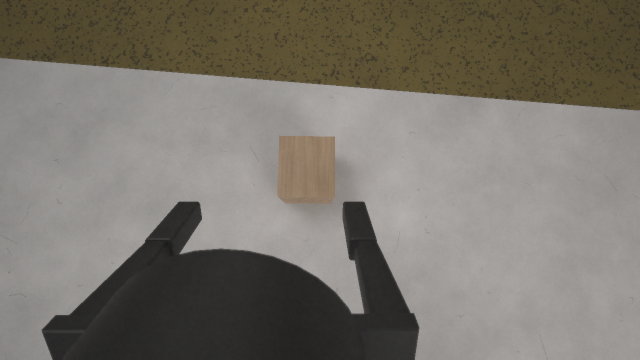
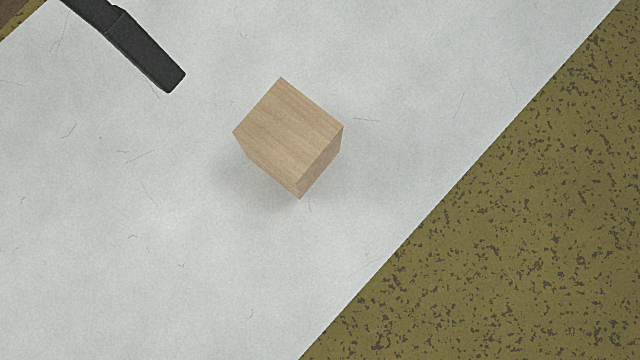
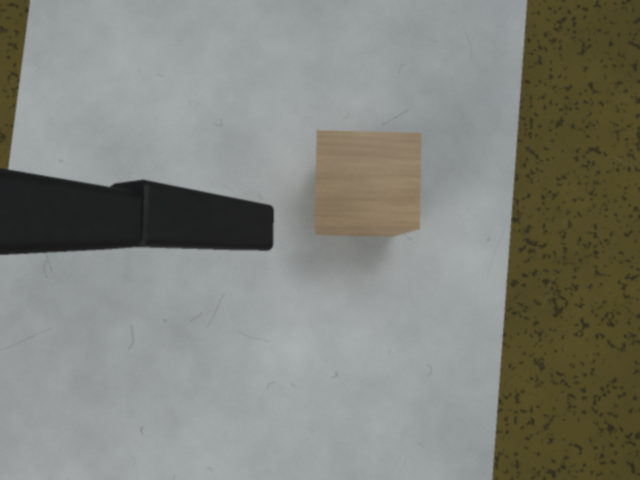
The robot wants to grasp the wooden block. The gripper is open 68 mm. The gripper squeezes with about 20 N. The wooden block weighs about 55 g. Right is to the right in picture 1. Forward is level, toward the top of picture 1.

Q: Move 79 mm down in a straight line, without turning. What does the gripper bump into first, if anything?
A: Nothing
